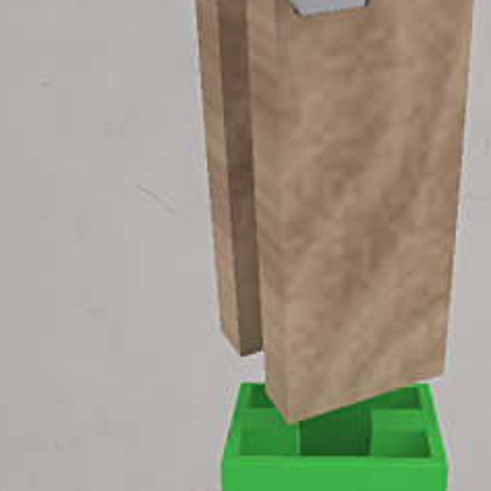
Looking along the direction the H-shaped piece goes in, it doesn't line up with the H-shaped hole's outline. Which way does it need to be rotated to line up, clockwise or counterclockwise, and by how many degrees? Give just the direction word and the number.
clockwise 27

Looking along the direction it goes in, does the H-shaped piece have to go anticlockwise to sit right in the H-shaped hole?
No

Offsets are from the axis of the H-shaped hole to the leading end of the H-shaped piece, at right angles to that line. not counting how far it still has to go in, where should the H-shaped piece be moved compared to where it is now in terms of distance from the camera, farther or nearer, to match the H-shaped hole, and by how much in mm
nearer, 6.4 mm

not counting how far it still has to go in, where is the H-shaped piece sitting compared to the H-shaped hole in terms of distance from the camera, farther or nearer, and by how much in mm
farther, 6.4 mm

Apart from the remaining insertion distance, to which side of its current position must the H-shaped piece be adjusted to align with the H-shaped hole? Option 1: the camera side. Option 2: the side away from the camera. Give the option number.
1

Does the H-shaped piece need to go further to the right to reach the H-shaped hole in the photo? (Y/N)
Y

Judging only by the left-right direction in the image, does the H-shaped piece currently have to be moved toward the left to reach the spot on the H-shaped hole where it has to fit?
No

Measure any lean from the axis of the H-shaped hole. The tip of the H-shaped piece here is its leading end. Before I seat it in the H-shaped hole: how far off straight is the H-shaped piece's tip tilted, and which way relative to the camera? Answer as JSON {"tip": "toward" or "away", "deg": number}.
{"tip": "away", "deg": 18}

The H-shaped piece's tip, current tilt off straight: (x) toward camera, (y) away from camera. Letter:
y
